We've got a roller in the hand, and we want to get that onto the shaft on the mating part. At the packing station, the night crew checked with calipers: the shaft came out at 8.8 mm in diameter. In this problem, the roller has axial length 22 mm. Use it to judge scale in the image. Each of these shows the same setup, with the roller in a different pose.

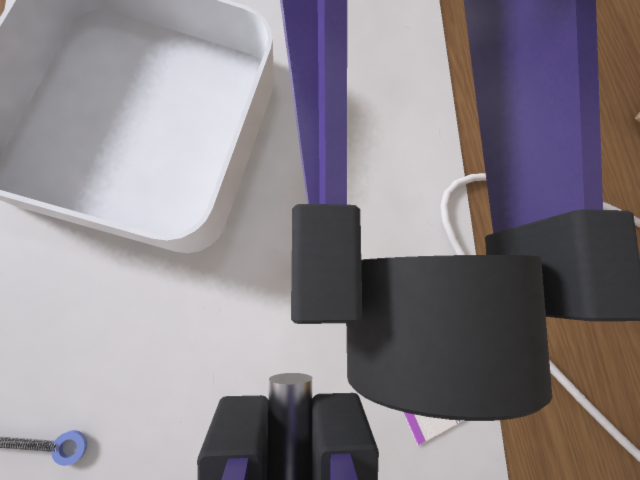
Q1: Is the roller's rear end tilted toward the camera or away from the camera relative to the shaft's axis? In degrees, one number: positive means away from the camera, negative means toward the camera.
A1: -2

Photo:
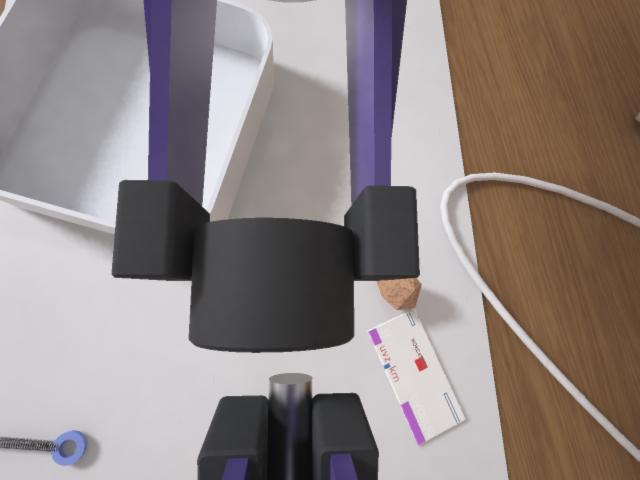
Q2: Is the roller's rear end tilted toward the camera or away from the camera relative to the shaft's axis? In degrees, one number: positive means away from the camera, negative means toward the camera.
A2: 0

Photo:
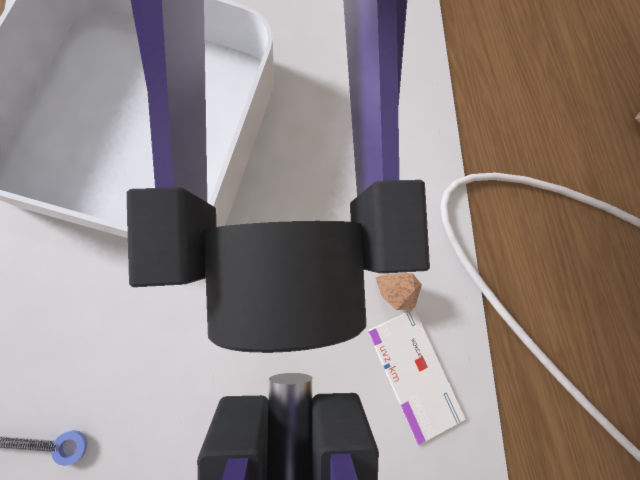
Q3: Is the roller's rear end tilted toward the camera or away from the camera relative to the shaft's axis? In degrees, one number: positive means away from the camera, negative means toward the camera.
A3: -6

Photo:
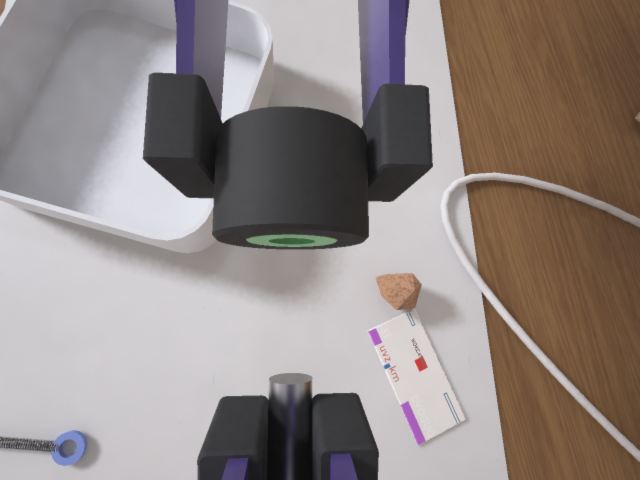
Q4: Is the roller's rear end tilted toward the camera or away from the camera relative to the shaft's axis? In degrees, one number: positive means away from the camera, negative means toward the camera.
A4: 0
